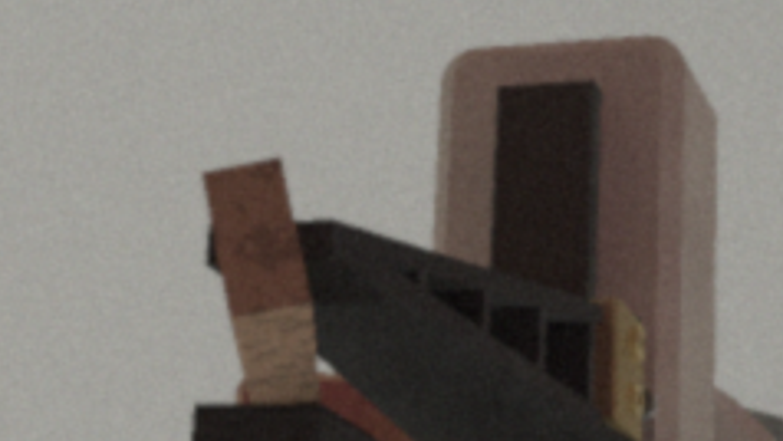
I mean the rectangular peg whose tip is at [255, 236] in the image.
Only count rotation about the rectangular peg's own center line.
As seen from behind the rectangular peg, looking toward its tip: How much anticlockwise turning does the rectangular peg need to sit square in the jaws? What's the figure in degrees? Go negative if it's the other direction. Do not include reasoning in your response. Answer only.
15
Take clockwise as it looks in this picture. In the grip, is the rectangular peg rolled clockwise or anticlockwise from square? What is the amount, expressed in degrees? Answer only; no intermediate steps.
Anticlockwise, 15°
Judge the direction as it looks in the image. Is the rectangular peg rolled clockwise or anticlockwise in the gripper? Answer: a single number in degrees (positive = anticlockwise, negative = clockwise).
15
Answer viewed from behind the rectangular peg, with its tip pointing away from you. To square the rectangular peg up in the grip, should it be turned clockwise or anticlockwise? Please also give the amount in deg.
Anticlockwise, 15°
